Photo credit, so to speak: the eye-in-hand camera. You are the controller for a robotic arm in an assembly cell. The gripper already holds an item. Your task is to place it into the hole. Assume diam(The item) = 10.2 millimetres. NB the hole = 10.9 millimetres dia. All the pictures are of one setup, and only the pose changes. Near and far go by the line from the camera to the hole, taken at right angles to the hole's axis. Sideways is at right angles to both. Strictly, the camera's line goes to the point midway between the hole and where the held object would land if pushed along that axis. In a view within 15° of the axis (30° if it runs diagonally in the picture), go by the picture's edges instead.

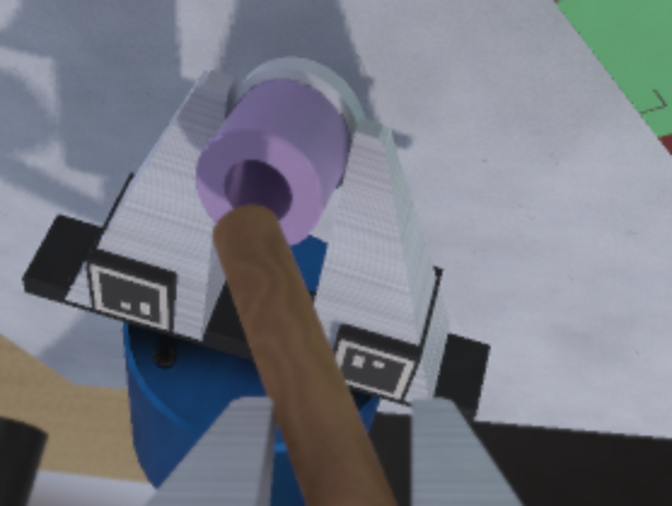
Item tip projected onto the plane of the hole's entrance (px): x=264, y=201
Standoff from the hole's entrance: 9 mm

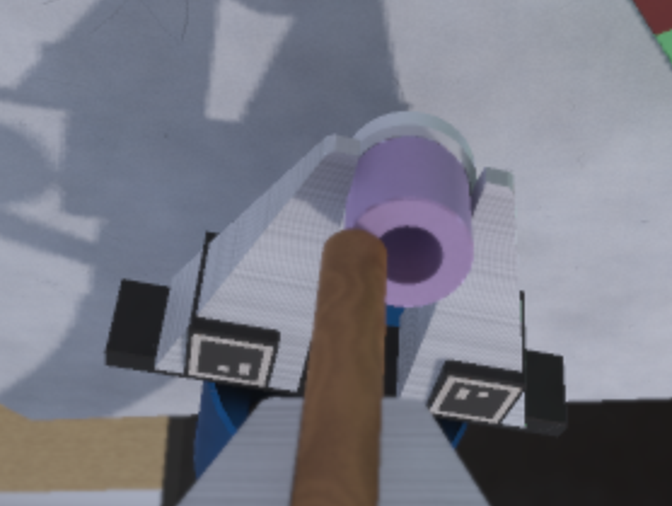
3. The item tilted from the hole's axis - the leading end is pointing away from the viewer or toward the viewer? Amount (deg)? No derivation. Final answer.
0 degrees
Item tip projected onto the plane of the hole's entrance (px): x=354, y=255
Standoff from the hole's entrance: 0 mm

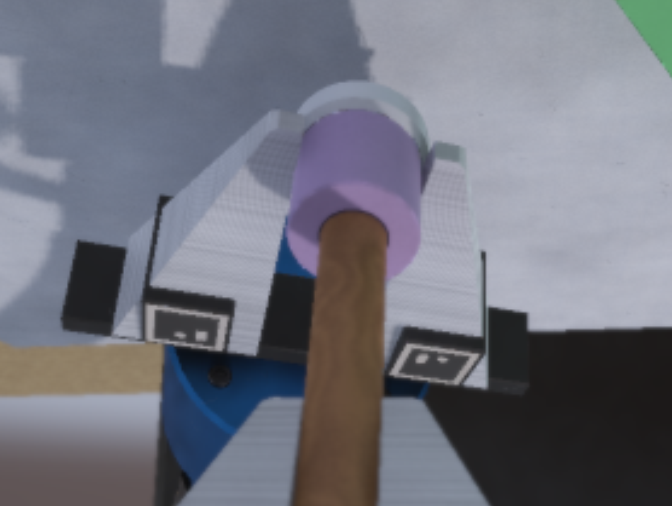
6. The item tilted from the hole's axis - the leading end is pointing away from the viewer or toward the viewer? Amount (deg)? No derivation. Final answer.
0 degrees
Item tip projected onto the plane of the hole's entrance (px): x=353, y=238
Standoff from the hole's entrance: 0 mm

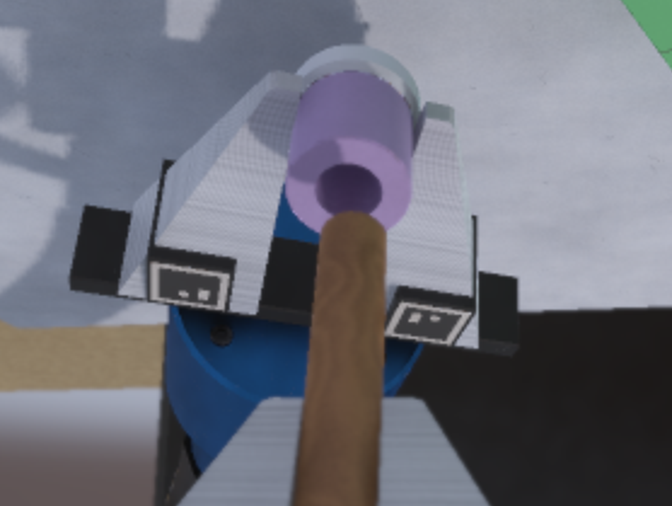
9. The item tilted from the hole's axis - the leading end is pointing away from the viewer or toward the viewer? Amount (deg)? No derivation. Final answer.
0 degrees
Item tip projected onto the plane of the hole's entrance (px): x=356, y=189
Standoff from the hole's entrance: 12 mm
